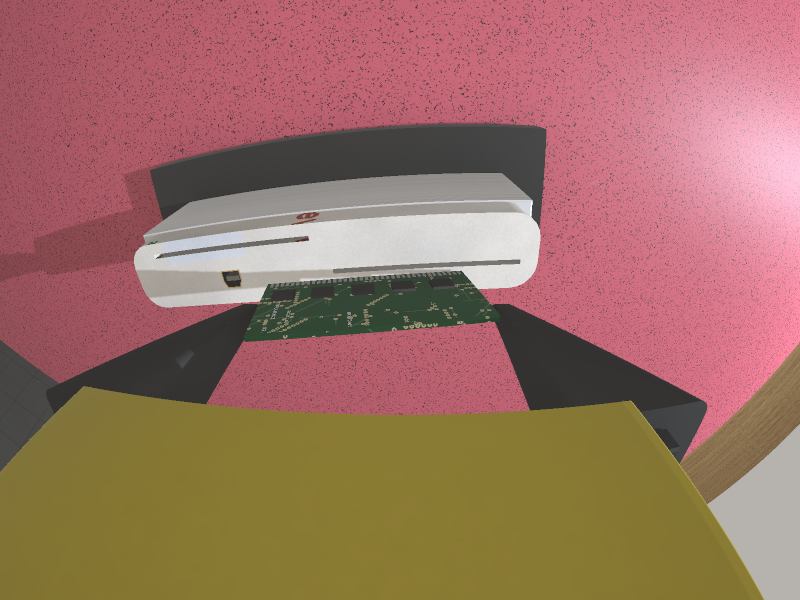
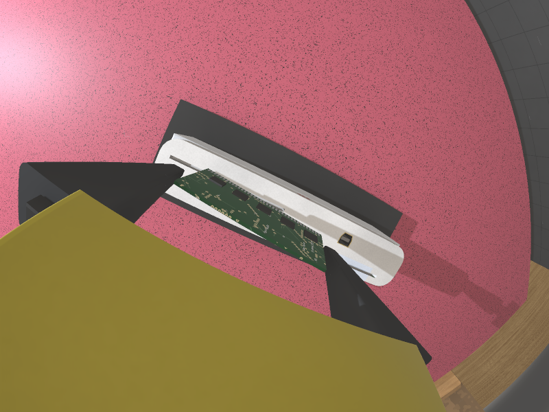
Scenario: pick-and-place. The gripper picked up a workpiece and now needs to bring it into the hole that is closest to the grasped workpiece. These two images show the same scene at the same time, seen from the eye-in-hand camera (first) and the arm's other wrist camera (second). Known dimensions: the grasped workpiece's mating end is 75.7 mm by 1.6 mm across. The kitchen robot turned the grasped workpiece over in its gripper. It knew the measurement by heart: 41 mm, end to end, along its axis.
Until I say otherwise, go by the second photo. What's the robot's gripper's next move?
Tilt the workpiece's rear end 11° to the right and 3° toward the top of the picture, pivoting on its leading end. Twist it 3° anticlockwise, as seen from its rear end. Shift the workpiece 22 mm to the left and 11 mm toward the top of the picture. Then guide it straight in.
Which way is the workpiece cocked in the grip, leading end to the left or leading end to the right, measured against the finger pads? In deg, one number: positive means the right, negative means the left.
9
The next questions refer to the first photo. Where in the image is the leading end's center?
[365, 278]
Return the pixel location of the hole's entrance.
[427, 265]
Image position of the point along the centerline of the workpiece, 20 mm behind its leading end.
[369, 299]
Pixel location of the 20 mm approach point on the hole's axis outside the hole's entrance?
[431, 291]
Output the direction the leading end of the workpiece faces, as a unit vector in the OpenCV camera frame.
[-0.15, -0.42, 0.90]
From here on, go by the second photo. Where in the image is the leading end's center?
[264, 202]
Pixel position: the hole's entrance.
[226, 183]
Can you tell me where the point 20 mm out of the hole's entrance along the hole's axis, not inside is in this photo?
[222, 188]
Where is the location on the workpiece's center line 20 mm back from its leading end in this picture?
[257, 212]
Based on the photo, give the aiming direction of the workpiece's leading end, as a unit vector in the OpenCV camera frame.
[0.11, -0.27, 0.96]
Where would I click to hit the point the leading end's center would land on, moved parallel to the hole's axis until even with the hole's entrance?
[263, 200]
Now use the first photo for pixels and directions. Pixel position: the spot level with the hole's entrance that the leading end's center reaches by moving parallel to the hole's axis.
[367, 269]
